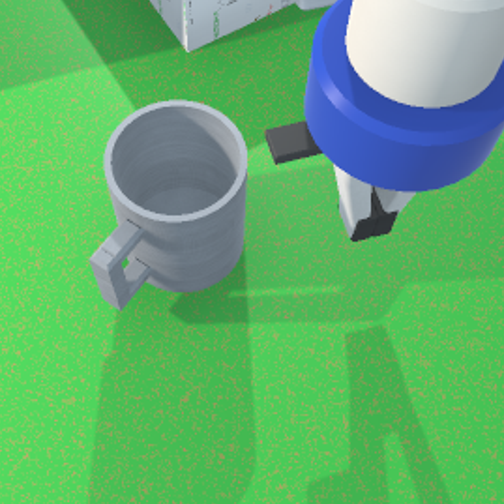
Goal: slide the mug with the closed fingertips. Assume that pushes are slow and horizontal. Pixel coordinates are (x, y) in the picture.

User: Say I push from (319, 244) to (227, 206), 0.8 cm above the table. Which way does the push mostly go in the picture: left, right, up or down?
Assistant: left

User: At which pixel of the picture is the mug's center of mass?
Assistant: (173, 215)

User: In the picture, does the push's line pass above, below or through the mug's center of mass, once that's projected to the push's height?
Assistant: Above it

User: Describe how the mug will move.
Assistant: It slides, and turns counterclockwise by about 35° (seen from above).
